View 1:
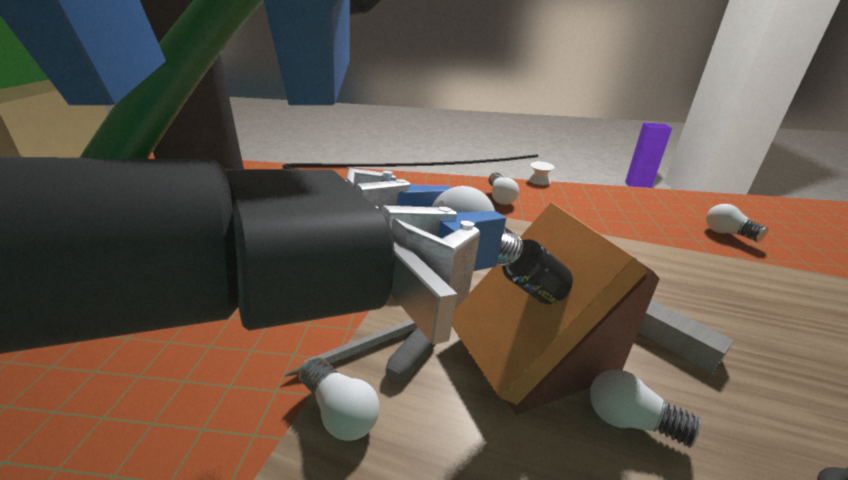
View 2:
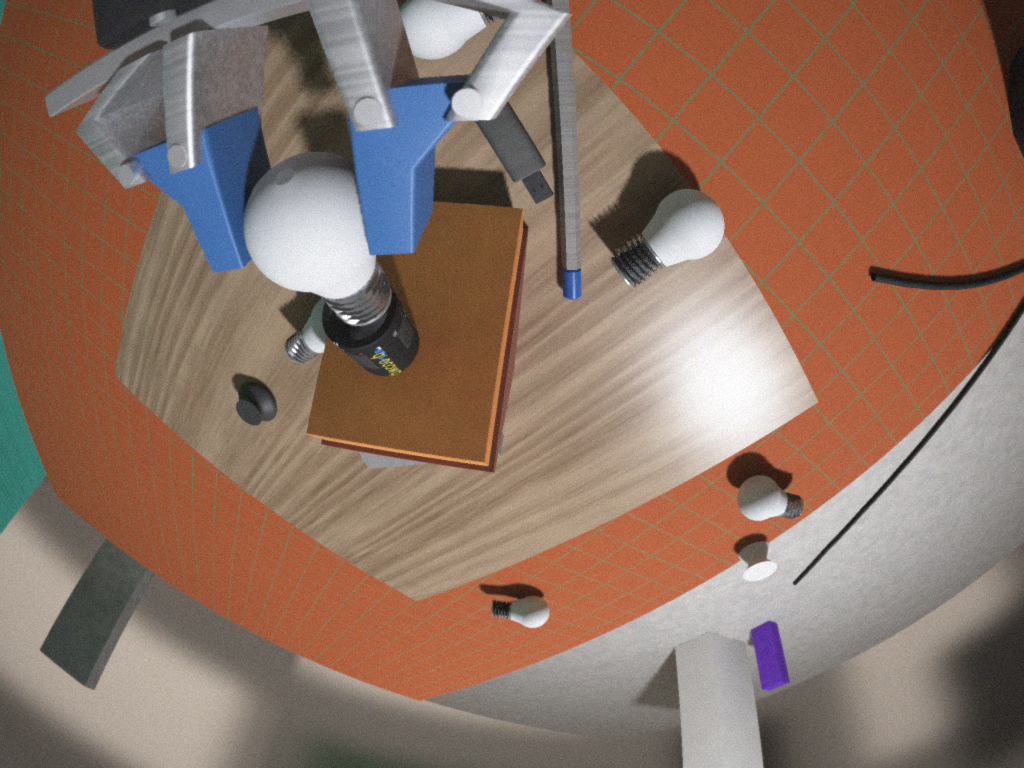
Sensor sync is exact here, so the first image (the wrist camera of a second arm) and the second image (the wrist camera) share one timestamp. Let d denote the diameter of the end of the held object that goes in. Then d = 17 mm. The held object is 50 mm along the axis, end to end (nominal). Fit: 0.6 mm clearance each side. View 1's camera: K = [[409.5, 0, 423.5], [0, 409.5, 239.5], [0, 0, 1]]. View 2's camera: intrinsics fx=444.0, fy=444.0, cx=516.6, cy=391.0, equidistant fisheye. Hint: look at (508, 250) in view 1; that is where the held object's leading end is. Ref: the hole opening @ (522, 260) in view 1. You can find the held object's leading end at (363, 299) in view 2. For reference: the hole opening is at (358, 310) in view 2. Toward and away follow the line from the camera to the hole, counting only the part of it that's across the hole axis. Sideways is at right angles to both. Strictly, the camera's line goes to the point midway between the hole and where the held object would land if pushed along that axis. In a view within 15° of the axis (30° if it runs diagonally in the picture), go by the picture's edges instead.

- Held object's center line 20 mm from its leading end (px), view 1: (483, 233)
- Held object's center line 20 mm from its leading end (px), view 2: (337, 260)
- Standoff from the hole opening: 7 mm
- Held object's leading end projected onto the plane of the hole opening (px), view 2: (371, 309)
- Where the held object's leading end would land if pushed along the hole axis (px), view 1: (516, 256)

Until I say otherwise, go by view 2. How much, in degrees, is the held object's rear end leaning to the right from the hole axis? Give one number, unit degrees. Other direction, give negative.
2

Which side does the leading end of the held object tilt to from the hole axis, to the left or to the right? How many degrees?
2 deg left

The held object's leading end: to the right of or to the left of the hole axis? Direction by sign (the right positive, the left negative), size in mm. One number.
3

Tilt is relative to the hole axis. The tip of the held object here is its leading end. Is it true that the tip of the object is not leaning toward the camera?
No

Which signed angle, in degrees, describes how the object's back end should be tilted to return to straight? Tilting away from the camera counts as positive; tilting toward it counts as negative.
-2°

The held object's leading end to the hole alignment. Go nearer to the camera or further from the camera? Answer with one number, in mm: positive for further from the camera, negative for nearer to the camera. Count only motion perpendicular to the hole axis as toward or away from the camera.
3

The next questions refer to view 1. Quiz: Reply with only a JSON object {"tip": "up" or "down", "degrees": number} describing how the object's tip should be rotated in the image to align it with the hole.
{"tip": "down", "degrees": 3}

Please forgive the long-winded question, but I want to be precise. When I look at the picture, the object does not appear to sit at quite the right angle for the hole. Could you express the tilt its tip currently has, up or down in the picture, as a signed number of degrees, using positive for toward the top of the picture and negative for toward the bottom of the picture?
+3°
